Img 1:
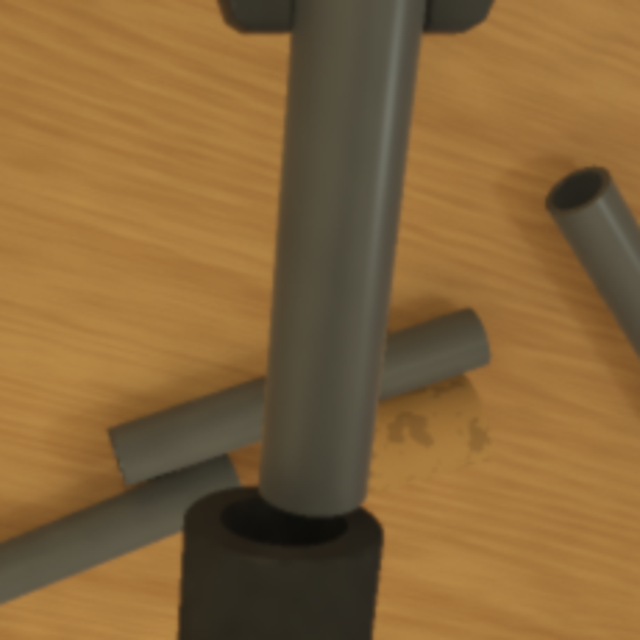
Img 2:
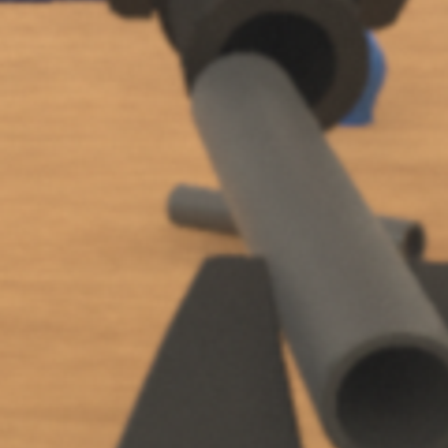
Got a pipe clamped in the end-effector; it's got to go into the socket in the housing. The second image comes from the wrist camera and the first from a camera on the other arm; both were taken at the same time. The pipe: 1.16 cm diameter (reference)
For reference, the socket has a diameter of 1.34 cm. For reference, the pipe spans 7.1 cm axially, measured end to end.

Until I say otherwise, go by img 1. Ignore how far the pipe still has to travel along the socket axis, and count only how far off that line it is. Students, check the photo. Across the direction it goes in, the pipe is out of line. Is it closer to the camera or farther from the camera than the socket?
Farther
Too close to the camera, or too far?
Too far.
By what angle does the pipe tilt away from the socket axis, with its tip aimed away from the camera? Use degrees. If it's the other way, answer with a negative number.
7.7
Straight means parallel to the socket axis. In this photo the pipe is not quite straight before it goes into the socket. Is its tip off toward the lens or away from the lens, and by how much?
Away from the lens, 7.7°
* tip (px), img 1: [312, 488]
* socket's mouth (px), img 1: [283, 520]
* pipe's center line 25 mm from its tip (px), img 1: [333, 269]
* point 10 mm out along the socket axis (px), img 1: [290, 431]
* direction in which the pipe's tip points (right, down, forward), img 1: [0.03, 0.87, 0.50]
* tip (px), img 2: [242, 103]
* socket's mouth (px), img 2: [277, 65]
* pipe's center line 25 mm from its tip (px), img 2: [282, 181]
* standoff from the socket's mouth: 2.1 mm
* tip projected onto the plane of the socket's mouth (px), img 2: [240, 95]
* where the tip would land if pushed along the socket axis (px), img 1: [310, 506]
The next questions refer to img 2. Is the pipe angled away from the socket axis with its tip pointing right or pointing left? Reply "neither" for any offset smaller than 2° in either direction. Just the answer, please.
left
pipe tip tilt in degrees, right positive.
-4.2
